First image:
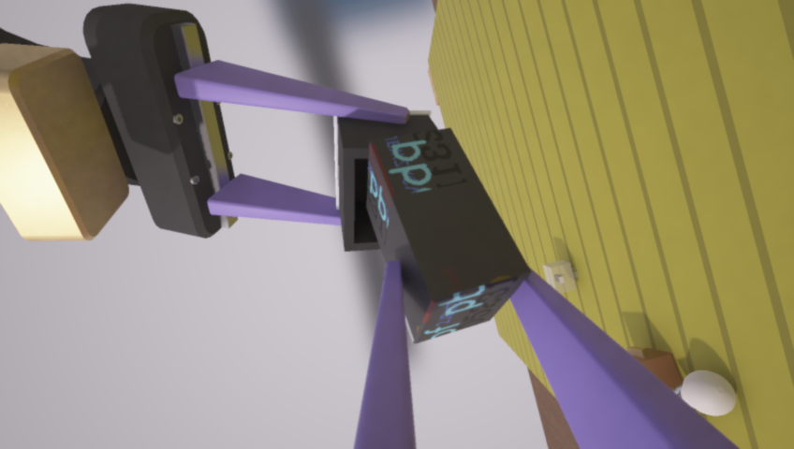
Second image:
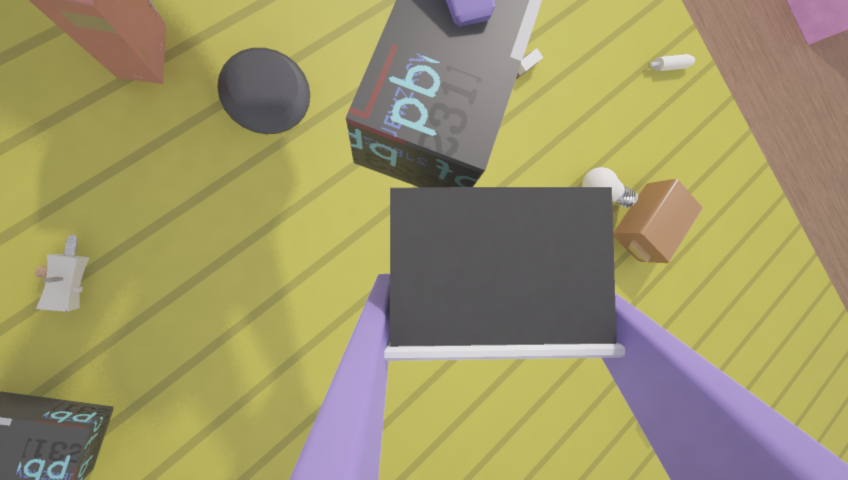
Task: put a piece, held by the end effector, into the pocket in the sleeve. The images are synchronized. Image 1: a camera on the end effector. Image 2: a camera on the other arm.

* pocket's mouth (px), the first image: [394, 202]
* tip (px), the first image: [404, 169]
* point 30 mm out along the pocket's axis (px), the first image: [408, 245]
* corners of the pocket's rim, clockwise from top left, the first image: [354, 158], [439, 157], [426, 239], [354, 243]
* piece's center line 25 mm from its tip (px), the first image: [426, 220]
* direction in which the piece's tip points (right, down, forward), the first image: [-0.31, -0.81, 0.50]
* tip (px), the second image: [410, 167]
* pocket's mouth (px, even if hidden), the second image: [485, 200]
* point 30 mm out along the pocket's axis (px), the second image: [484, 101]
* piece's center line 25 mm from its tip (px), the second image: [437, 96]
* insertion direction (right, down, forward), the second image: [0.01, 1.00, -0.05]
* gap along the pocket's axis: 10.0 mm
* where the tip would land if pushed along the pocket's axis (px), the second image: [410, 201]
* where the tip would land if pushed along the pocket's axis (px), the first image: [399, 158]
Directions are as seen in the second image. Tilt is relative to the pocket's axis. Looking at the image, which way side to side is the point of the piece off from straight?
Left
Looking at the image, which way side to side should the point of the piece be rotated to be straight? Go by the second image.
Right
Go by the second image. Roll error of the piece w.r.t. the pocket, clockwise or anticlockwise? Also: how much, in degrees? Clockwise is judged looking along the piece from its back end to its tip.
anticlockwise, 4°
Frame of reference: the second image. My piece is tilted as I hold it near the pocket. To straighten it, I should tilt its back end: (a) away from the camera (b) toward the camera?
b
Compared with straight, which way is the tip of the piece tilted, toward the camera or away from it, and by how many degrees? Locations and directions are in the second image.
Toward the camera, 11°
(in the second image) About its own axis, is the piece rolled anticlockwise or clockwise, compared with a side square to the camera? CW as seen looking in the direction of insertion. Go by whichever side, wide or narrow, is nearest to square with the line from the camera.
clockwise
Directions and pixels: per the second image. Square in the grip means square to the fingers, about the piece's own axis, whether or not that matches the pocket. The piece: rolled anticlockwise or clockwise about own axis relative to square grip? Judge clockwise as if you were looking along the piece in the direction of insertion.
clockwise
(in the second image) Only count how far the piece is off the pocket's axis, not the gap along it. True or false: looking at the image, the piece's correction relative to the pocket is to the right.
True
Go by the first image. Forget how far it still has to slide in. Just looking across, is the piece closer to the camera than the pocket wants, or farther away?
closer
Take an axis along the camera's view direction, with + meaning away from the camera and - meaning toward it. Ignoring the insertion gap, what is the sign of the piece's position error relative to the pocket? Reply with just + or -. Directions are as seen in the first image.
-
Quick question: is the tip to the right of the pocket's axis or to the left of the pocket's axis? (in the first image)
right
